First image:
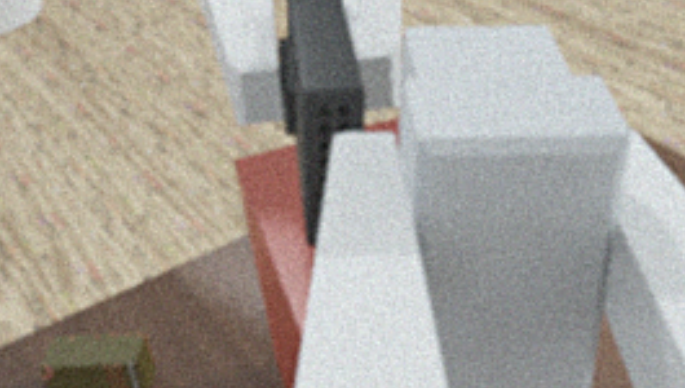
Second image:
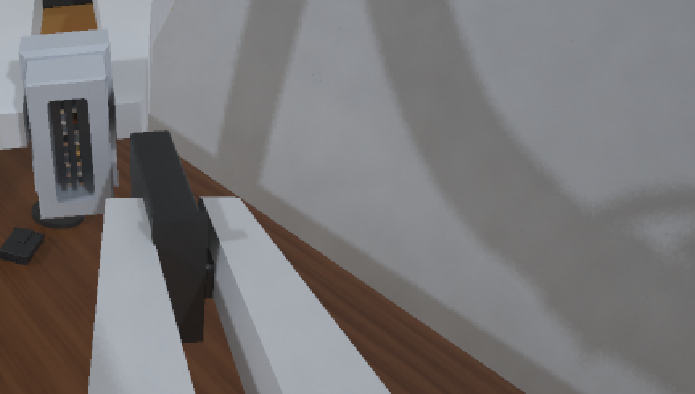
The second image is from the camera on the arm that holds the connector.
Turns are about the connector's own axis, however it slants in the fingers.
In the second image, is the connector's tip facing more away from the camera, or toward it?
away

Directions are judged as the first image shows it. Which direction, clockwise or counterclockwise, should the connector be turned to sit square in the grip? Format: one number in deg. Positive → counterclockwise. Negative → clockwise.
4

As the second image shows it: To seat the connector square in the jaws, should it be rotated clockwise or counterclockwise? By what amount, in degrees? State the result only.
4 deg clockwise
